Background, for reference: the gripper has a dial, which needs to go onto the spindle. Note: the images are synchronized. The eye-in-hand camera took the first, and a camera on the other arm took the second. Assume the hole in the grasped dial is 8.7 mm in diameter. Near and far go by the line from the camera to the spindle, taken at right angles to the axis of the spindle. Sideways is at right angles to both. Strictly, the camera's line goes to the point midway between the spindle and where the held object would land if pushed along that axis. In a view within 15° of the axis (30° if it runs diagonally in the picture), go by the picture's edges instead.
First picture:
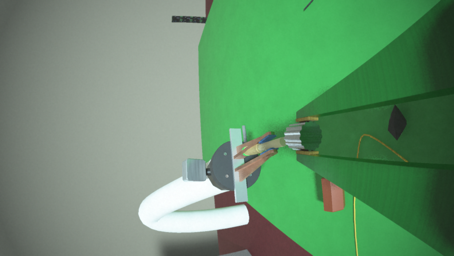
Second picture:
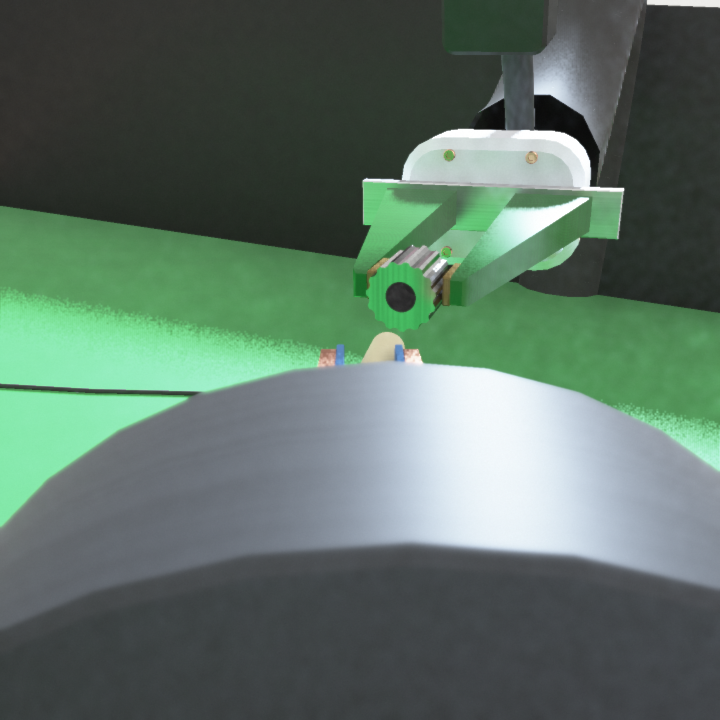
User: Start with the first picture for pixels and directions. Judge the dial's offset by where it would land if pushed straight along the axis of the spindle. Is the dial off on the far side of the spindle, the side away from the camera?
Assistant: No
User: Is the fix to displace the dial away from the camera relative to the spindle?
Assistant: Yes
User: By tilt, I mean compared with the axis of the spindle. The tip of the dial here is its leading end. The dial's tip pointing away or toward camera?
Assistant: away
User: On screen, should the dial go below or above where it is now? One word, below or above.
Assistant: below
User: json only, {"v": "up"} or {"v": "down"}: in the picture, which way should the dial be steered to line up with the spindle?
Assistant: {"v": "down"}
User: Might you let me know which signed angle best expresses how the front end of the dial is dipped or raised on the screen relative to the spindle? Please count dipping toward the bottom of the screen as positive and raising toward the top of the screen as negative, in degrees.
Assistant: -8.1°
